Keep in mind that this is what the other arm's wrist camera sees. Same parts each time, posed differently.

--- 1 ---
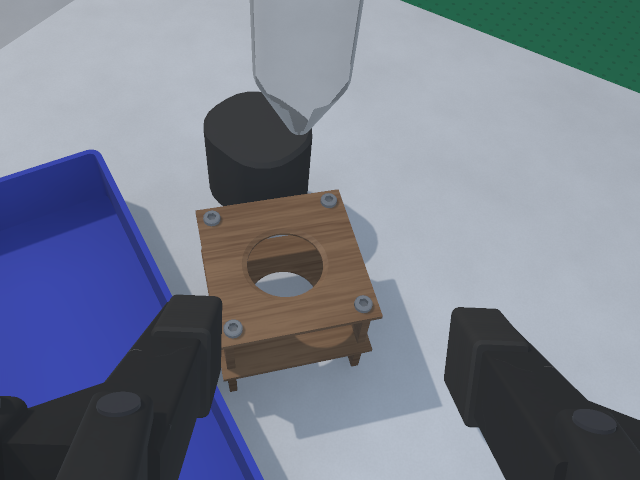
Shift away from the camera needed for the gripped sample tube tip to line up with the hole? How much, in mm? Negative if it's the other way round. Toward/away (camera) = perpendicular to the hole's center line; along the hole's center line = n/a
-2
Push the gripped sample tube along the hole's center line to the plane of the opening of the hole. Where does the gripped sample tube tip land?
(291, 259)

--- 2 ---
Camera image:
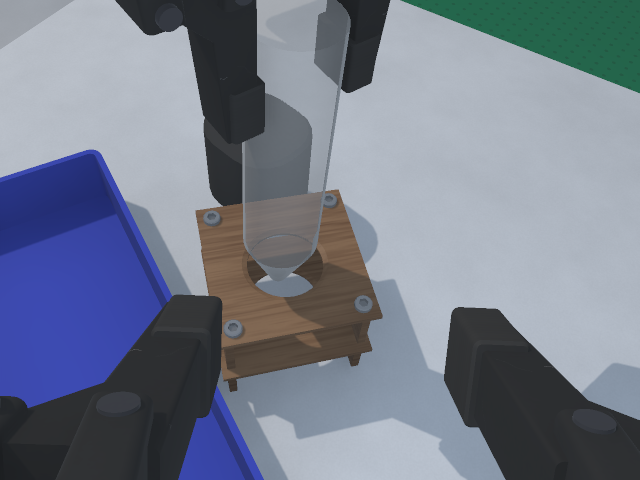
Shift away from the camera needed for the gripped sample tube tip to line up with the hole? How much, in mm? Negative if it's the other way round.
5
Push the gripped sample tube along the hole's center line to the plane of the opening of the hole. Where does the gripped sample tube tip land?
(278, 274)
